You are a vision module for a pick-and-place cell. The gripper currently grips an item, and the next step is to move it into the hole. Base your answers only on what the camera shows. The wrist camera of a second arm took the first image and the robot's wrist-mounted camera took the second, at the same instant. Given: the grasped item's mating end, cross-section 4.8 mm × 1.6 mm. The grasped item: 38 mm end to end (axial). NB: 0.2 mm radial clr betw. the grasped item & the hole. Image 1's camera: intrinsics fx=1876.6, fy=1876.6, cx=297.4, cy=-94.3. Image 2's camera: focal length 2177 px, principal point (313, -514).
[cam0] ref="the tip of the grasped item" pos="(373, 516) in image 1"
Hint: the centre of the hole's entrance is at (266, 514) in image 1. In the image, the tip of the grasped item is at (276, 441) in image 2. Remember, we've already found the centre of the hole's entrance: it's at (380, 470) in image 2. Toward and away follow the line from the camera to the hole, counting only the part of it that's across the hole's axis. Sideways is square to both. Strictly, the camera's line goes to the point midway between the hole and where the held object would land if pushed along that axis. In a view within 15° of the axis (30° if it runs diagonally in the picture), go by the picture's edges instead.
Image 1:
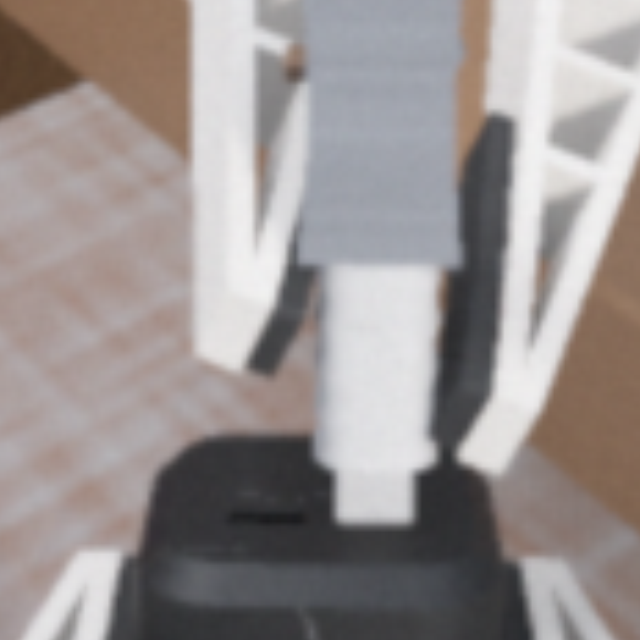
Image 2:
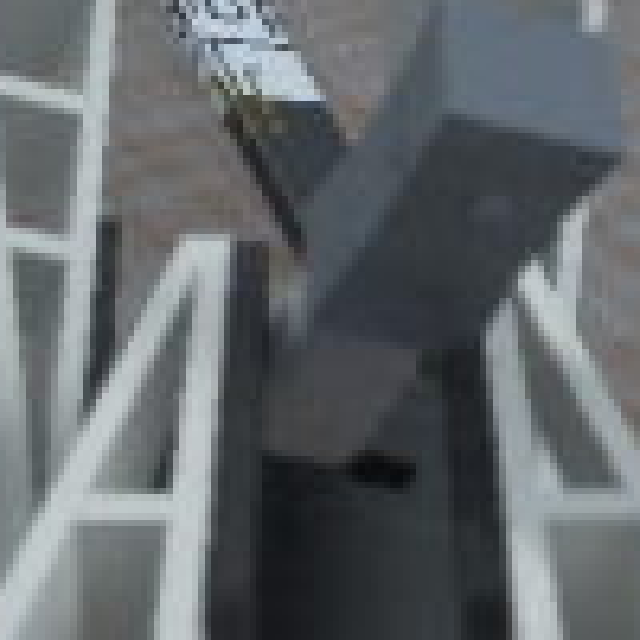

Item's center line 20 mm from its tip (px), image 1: (377, 219)
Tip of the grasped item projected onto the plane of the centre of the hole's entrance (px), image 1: (373, 519)

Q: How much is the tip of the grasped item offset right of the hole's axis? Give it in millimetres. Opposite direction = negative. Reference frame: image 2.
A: -6

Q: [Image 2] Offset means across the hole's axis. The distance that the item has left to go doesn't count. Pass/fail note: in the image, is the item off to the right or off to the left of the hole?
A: Off to the left
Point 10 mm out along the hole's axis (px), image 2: (442, 387)
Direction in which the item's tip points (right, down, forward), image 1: [-0.01, 0.99, 0.14]
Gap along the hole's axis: 0 mm
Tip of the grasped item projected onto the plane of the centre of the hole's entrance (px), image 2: (275, 442)
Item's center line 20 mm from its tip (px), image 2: (398, 264)

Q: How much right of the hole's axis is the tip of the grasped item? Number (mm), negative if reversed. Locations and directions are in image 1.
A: 7

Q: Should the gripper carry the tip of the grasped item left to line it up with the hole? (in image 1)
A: Yes
